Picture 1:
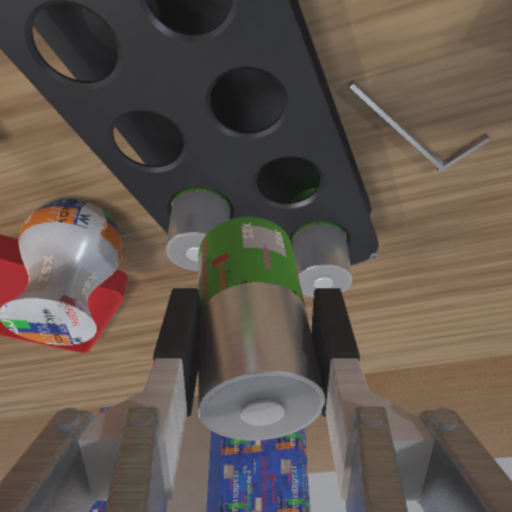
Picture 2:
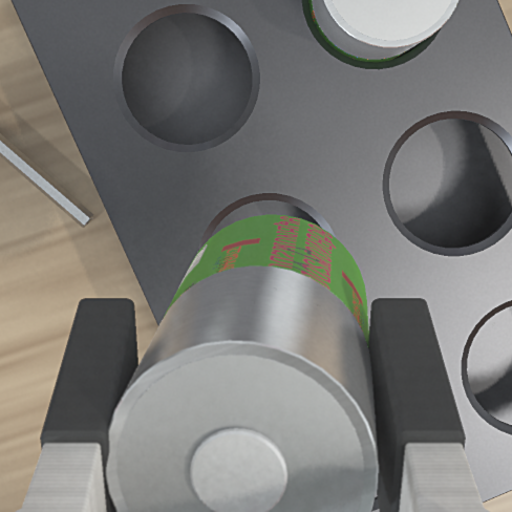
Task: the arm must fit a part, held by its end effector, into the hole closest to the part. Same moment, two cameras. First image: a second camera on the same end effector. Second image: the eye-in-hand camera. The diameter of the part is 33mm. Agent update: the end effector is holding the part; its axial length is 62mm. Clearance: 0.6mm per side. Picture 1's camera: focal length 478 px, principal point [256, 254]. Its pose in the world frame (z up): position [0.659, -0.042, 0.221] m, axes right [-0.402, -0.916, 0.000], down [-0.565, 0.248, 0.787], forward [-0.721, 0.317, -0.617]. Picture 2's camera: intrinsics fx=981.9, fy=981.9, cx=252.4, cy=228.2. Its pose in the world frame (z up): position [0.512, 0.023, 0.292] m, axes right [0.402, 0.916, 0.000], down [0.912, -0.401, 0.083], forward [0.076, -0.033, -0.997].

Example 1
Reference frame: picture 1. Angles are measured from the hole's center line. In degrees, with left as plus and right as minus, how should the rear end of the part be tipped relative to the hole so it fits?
+5°
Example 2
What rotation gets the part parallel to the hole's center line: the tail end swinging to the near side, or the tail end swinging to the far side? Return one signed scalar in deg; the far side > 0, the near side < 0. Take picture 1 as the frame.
10
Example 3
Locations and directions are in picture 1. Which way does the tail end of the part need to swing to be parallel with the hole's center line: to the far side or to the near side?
far side
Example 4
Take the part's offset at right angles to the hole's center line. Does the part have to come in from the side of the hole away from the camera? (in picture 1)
Yes
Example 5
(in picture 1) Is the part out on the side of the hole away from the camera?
Yes
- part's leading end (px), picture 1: [245, 253]
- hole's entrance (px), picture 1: [247, 105]
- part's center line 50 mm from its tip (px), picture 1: [258, 373]
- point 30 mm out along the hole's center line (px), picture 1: [246, 148]
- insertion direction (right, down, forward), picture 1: [0.00, -0.79, 0.62]
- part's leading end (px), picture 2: [274, 303]
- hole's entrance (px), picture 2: [268, 265]
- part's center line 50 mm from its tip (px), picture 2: [248, 429]
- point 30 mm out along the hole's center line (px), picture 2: [271, 280]
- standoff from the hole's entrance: 83.1 mm
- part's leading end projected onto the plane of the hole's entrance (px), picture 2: [267, 253]
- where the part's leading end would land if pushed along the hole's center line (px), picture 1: [248, 111]
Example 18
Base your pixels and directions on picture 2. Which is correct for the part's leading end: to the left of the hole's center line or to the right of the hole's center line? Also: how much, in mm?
left, 0.4 mm
